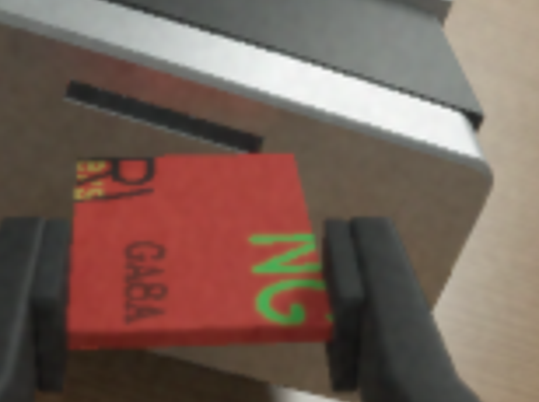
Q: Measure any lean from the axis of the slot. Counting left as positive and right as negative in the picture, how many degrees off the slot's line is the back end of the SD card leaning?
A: -3.0°

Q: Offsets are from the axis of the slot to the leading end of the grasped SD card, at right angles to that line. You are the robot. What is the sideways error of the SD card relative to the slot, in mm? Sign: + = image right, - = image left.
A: +2.6 mm

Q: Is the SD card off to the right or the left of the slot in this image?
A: The right

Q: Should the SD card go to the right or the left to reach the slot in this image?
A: The left

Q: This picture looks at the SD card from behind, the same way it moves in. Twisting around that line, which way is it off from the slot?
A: Counterclockwise.

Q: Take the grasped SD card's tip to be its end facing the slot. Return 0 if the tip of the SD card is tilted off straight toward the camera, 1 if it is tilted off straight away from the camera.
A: 0

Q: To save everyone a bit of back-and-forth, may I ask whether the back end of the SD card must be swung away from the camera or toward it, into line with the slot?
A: Toward
